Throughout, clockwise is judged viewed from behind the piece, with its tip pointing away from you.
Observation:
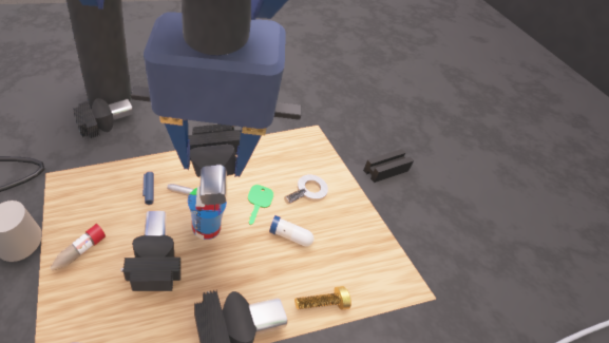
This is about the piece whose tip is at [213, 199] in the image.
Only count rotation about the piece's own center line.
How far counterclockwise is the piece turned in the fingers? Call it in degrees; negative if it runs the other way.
-13
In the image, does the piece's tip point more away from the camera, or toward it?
Toward
